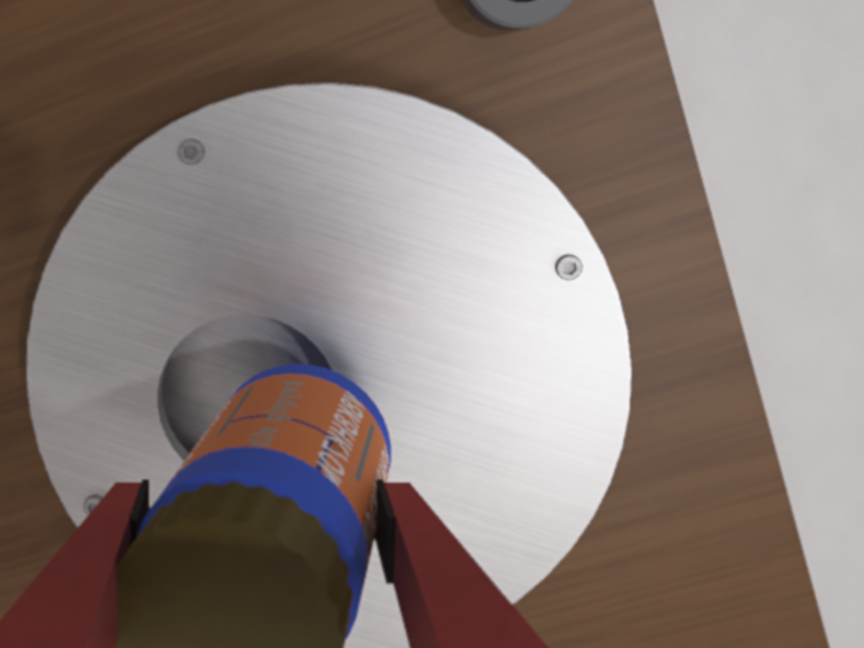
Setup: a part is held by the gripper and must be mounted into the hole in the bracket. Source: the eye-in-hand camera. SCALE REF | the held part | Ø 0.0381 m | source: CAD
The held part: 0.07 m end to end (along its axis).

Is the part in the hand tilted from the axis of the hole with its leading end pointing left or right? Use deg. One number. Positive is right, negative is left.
6

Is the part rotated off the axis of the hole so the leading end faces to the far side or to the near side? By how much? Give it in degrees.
near side, 3°

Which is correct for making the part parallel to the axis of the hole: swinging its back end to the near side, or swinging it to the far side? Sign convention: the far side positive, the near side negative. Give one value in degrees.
-3

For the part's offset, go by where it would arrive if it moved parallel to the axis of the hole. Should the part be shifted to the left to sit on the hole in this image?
Yes

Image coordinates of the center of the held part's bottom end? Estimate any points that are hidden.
[304, 444]

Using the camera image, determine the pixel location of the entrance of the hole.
[247, 403]

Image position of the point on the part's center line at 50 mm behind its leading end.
[252, 559]

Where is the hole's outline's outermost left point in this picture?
[159, 380]

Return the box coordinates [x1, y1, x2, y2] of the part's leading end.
[229, 370, 382, 515]

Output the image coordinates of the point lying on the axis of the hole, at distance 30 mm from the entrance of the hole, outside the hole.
[230, 452]

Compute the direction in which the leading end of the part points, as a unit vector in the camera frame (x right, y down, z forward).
[0.22, -0.25, 0.94]

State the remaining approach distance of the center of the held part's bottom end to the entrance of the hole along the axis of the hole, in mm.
16 mm

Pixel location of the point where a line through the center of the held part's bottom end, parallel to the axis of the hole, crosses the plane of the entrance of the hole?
[308, 418]

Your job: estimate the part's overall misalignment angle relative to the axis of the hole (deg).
7°
